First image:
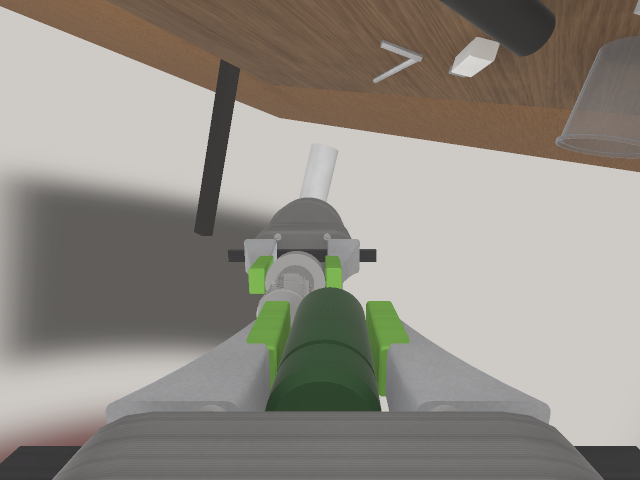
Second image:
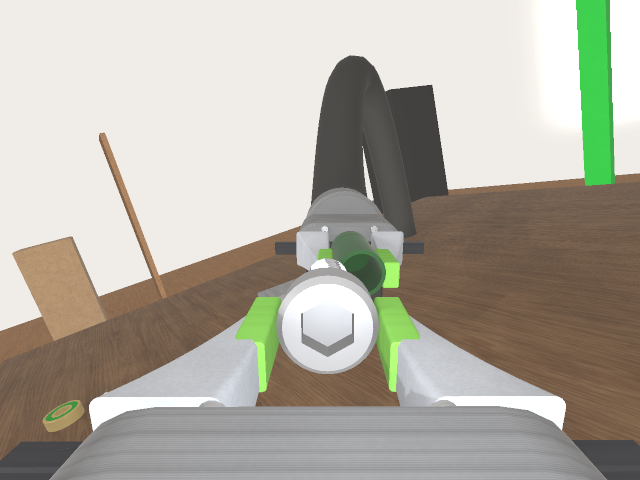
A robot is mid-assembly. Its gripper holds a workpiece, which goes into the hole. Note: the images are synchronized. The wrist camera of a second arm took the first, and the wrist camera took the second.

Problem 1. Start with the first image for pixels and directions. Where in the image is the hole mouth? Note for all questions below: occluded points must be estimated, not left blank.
(330, 320)
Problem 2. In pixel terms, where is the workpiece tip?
(283, 315)
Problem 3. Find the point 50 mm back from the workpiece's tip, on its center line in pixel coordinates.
(294, 284)
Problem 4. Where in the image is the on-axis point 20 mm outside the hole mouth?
(331, 299)
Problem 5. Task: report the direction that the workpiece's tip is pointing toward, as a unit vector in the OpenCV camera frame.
[0.01, 0.11, -0.99]
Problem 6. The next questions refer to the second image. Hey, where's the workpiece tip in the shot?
(327, 277)
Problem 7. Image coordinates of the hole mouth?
(361, 274)
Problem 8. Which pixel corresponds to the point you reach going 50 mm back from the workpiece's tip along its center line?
(327, 309)
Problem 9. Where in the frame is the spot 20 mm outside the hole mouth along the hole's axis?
(367, 288)
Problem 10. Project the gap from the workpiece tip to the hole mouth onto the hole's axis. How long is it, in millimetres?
1.1 mm
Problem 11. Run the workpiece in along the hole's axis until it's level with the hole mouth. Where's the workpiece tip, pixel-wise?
(327, 276)
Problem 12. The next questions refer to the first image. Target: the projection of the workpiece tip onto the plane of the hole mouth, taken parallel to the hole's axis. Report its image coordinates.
(282, 317)
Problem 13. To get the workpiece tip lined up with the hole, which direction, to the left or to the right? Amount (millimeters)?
right, 16.7 mm
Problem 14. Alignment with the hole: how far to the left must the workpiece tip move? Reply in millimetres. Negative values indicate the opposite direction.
-16.7
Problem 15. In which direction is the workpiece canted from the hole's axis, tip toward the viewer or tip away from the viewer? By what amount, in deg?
toward, 6°
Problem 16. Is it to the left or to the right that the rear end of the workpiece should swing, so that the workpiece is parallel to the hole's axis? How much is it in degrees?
right, 1°
